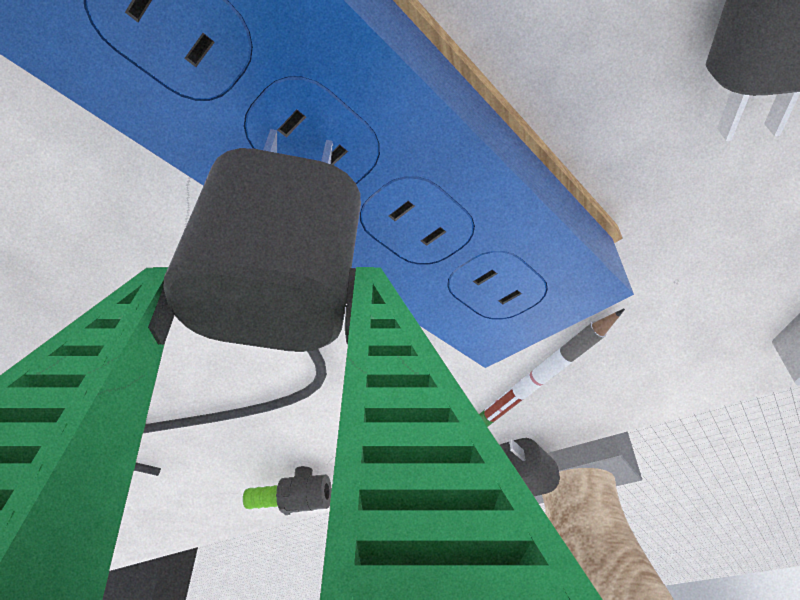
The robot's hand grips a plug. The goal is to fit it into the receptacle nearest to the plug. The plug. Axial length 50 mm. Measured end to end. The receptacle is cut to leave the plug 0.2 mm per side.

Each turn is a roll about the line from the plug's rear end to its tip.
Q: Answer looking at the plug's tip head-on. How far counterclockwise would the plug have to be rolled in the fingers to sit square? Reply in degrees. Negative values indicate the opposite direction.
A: -11

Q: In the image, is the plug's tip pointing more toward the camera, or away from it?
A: Away

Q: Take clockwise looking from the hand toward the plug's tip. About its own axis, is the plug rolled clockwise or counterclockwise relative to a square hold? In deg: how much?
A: 11 degrees clockwise

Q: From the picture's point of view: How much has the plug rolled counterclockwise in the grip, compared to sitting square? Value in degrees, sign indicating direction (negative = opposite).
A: -11
